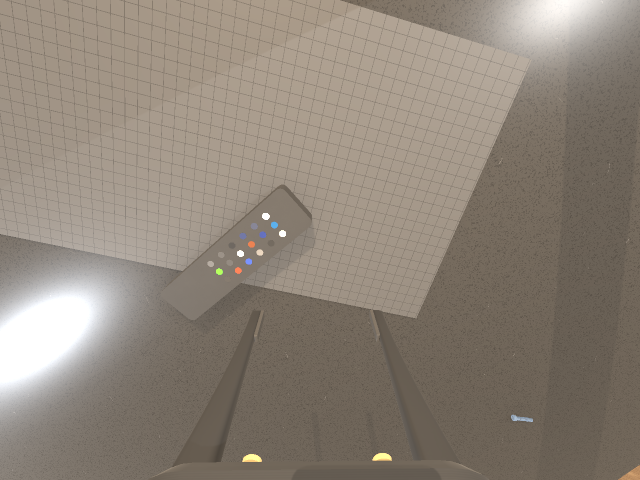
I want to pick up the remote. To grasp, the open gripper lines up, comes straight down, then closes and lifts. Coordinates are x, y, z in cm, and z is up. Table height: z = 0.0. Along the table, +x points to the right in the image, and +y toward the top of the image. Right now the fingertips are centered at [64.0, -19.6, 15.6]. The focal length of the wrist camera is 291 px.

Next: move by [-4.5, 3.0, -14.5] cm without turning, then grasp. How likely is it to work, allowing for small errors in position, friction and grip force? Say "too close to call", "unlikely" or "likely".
unlikely

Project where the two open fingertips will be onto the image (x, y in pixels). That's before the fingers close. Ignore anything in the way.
[240, 198] and [300, 198]

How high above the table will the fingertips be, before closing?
1.1 cm
